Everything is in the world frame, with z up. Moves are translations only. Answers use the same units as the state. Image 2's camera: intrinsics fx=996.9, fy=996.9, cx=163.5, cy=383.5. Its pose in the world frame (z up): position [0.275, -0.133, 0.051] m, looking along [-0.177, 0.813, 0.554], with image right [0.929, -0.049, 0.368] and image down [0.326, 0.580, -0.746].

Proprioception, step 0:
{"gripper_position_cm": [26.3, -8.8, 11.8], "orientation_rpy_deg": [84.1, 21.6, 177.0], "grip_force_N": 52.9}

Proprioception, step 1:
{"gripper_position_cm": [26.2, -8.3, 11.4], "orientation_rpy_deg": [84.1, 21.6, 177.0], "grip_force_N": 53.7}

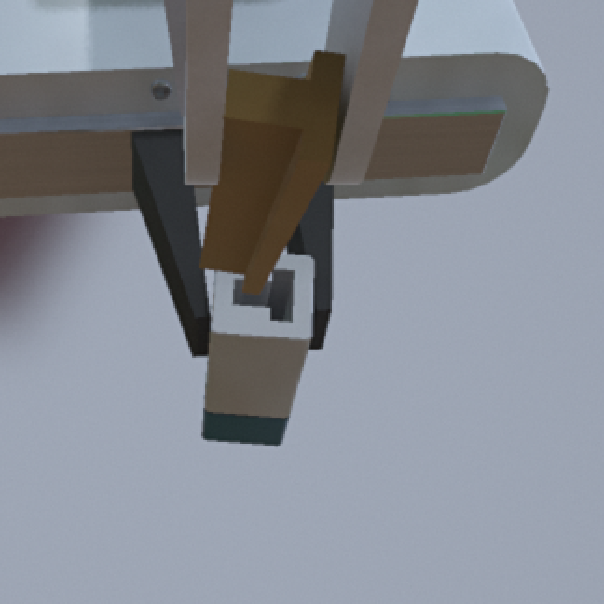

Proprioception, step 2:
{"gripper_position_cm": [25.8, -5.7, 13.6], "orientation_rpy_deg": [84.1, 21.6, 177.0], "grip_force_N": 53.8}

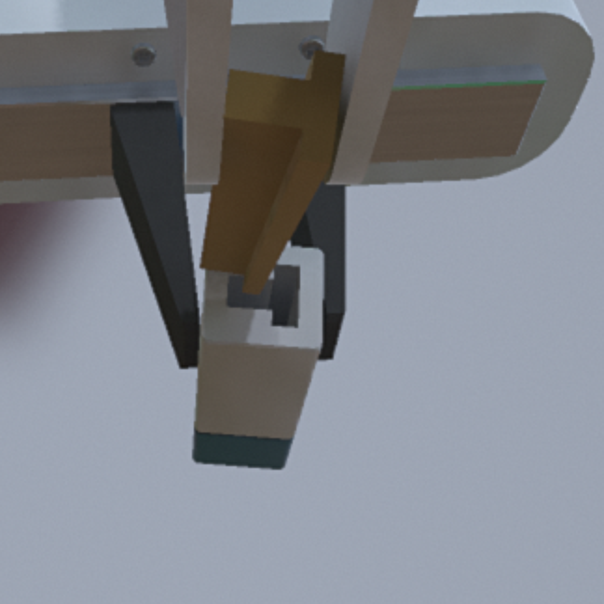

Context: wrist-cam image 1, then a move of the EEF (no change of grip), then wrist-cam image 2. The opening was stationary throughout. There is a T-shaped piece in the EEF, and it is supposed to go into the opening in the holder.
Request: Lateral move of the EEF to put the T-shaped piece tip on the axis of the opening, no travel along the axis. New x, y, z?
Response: [26.5, -5.6, 13.3]

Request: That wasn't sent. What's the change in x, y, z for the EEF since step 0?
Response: [-0.5, 3.1, 1.8]
